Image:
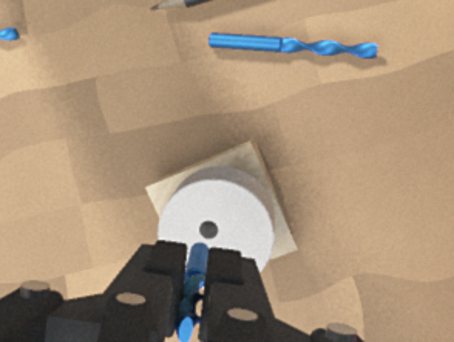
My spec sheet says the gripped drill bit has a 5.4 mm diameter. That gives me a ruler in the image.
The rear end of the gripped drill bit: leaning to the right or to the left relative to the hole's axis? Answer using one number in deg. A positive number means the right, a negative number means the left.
2.7
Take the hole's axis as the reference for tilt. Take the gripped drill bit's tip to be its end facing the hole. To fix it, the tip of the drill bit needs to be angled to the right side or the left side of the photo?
It needs to be angled to the right side.
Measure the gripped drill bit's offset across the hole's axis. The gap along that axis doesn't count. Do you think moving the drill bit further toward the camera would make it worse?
Yes
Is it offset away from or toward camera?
Toward
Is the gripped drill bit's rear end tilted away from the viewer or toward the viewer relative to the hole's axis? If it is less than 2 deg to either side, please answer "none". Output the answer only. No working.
Toward
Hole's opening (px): (208, 229)
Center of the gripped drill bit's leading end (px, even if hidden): (199, 251)
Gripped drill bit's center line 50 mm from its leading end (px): (188, 314)
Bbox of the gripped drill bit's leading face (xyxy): [192, 243, 207, 258]
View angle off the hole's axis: 19.4 deg
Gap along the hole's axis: 26.1 mm
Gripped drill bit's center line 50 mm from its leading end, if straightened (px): (167, 336)
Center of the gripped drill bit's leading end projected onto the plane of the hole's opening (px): (210, 222)
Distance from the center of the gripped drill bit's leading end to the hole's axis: 2.5 mm
